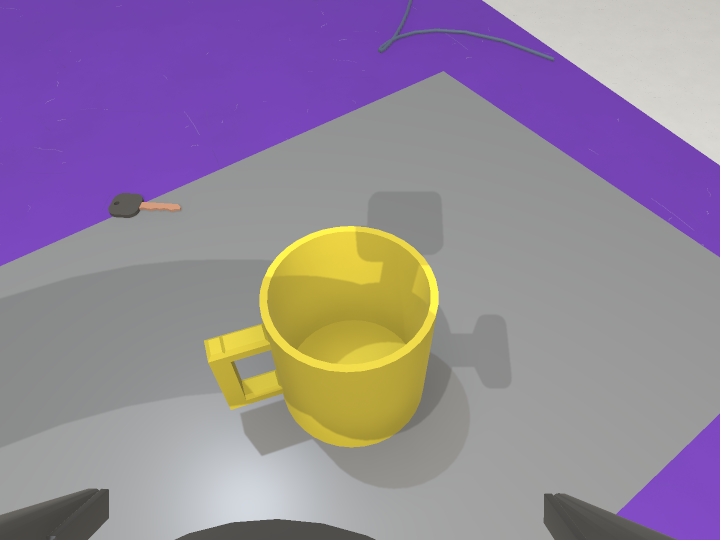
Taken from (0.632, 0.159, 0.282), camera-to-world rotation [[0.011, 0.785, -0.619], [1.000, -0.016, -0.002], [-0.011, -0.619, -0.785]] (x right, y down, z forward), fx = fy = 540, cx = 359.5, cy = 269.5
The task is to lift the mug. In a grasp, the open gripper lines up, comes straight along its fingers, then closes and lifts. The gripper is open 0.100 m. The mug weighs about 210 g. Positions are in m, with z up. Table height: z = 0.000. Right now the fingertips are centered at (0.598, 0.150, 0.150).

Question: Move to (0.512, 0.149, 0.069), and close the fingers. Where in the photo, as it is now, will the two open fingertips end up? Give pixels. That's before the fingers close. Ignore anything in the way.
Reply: (229, 353) and (453, 354)

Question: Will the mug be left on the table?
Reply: Yes

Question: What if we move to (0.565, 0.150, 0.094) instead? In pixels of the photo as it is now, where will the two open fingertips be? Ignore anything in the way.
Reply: (196, 449) and (480, 452)

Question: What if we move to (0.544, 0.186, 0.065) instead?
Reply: (308, 423) and (550, 425)

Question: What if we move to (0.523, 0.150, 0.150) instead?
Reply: (174, 255) and (490, 256)

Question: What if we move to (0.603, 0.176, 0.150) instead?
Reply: (219, 524) and (665, 529)

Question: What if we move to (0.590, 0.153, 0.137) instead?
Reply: (149, 486) and (535, 490)
